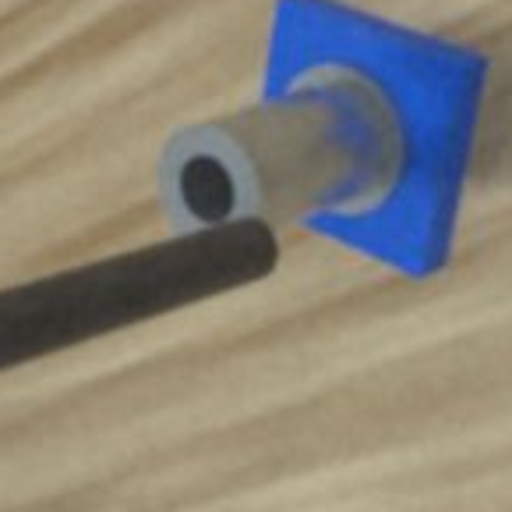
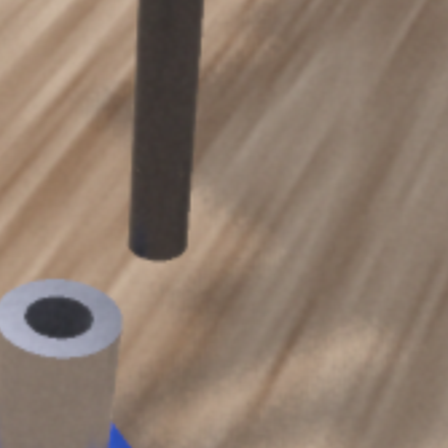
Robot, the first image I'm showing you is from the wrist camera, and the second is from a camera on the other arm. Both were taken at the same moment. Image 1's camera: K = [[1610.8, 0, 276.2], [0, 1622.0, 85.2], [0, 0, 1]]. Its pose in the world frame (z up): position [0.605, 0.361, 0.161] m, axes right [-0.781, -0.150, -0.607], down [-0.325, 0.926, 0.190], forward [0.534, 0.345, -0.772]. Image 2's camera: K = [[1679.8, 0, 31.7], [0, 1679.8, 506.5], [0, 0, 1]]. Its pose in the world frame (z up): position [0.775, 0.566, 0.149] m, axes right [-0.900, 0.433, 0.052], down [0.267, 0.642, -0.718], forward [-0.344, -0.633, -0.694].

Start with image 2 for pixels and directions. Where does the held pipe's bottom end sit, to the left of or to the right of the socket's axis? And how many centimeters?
right, 1.02 cm

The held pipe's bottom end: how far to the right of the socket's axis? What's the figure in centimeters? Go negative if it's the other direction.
1.02

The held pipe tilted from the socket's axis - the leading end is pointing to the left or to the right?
right

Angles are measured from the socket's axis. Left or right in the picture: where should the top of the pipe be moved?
Right

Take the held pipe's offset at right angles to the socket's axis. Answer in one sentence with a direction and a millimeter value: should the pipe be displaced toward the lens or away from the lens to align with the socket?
It should be displaced 6.2 mm toward the lens.
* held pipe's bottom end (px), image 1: [252, 247]
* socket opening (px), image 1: [207, 189]
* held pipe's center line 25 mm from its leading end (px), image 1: [74, 306]
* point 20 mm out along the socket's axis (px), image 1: [78, 237]
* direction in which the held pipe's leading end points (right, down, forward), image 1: [0.63, -0.13, 0.77]
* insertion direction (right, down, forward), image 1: [0.61, -0.19, 0.77]
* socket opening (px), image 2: [59, 317]
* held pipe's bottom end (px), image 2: [157, 244]
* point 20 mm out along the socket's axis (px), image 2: [71, 165]
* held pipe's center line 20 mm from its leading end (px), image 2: [166, 83]
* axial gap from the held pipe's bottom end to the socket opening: 0.69 cm
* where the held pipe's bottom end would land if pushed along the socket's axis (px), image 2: [151, 293]
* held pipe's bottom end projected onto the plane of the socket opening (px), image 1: [293, 230]

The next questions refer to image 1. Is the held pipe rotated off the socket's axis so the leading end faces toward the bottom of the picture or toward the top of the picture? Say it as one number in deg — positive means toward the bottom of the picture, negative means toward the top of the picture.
4

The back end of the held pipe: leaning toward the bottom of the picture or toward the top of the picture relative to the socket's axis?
up
